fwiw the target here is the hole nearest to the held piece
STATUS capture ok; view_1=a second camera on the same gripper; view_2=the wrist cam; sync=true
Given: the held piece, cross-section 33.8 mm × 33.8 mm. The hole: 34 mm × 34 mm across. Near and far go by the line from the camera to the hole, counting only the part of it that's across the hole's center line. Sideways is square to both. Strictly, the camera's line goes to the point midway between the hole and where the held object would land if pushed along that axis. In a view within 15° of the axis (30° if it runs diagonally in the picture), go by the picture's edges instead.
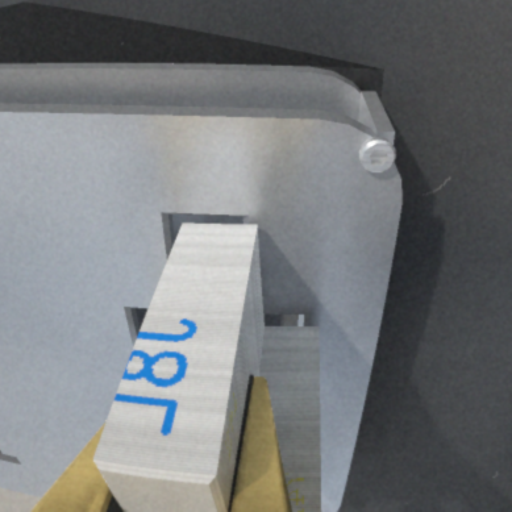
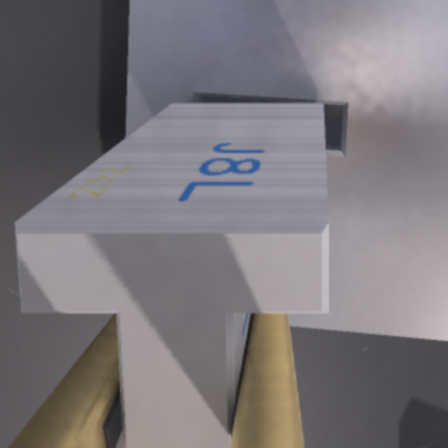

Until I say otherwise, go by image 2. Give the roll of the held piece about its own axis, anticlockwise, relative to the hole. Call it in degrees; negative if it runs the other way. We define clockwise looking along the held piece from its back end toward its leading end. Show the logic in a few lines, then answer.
Across its leading end, its midline runs from (179, 174) to (320, 174)
Matched to the hole, that would run from (179, 171) to (319, 178)
So it's rolled about 3° anticlockwise
So: 3
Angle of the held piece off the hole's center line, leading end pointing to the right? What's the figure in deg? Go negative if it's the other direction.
-4
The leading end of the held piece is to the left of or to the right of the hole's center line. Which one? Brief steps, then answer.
Leading end at (249, 174), hole at (266, 173)
Gap along the axis ≈ 1.2 mm
Pushed straight in, it lands at (250, 172)
Its miss has a component of 14.3 px to the left
Scale that way ≈ 4.32 px/mm
Offset = 14.3 / 4.32 = 3.3 mm
So: Left
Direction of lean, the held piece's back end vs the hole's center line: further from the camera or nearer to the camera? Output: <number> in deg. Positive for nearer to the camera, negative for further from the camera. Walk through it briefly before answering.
If it were straight, the held piece would be seen about 25° from end-on
It's seen about 27° from end-on
Its back end leans 27 - 25 = 2° further from the camera, so its leading end points nearer to the camera
So: -2
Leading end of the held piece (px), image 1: (228, 297)
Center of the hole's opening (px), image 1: (210, 292)
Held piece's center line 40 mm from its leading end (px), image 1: (191, 485)
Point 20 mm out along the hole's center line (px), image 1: (197, 374)
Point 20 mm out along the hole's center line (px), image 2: (246, 218)
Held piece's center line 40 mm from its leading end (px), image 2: (197, 312)
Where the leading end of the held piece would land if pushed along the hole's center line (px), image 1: (229, 293)
